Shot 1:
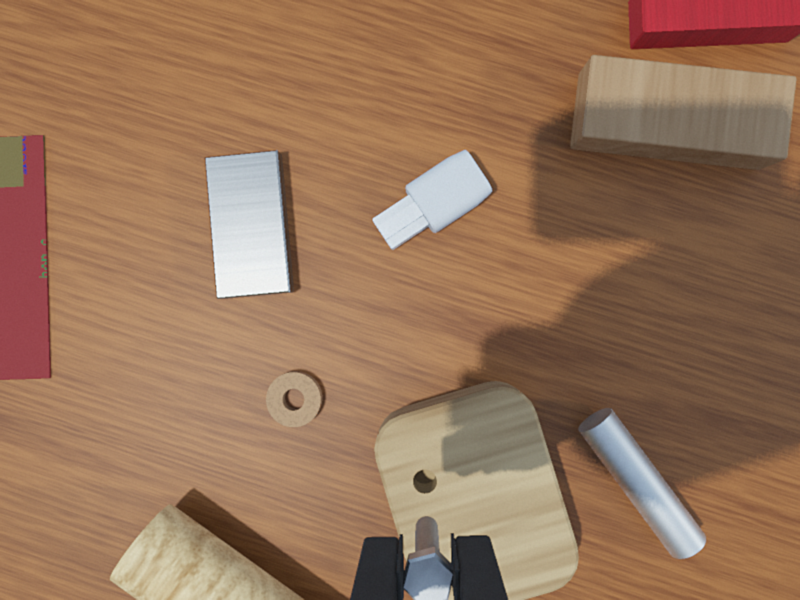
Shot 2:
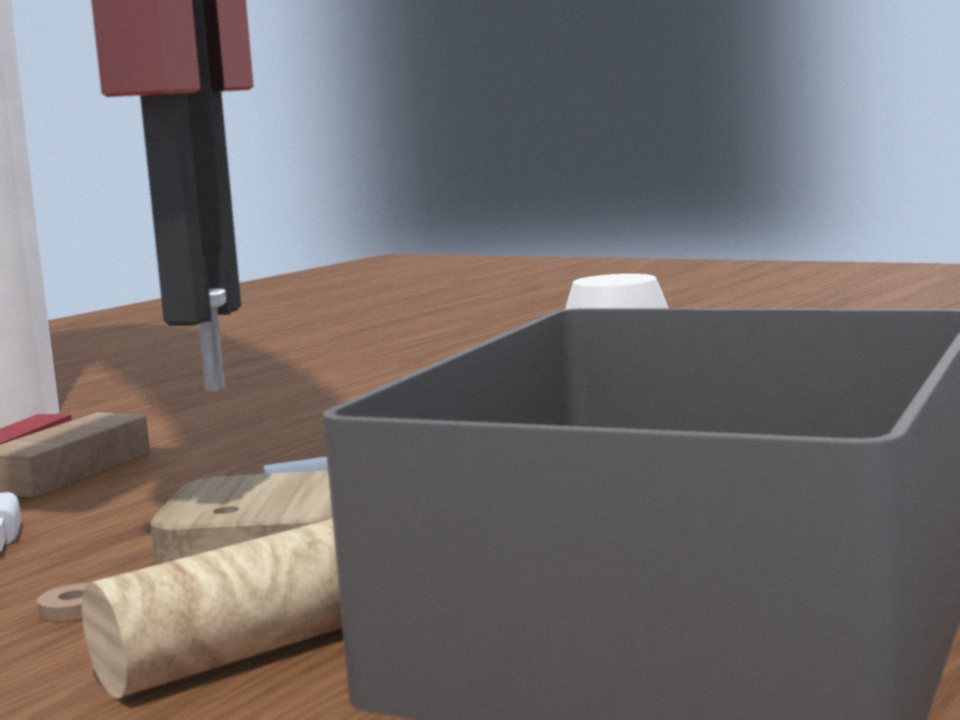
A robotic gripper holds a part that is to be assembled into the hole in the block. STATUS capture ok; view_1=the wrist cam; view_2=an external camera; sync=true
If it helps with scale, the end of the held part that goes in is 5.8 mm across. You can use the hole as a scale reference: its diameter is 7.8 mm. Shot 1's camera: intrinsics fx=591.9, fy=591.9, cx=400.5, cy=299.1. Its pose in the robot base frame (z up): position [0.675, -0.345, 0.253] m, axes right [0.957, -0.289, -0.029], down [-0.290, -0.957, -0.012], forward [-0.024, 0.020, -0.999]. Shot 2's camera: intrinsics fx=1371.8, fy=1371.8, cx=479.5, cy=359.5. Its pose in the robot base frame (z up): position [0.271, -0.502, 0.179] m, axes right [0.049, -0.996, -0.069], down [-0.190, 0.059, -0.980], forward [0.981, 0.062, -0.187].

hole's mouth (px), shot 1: (424, 481)
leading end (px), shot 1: (426, 526)
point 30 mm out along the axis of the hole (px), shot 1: (426, 514)
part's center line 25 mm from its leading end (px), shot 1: (427, 571)
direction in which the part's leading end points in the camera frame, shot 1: [0.03, 0.00, 1.00]
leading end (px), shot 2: (215, 389)
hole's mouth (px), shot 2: (225, 510)
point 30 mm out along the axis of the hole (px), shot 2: (215, 412)
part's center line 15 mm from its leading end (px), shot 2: (210, 339)
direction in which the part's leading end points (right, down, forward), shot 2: [0.06, 0.98, 0.19]
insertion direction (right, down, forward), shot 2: [0.07, 0.98, 0.19]
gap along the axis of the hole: 37 mm
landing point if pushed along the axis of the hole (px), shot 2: (228, 510)
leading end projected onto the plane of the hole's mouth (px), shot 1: (425, 483)
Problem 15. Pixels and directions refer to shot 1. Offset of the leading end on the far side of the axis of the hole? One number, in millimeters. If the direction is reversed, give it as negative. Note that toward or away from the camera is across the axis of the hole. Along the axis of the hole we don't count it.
1
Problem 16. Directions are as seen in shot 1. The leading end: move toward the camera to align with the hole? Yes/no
yes
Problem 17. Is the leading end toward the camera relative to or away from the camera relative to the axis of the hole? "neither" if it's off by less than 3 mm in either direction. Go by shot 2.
neither
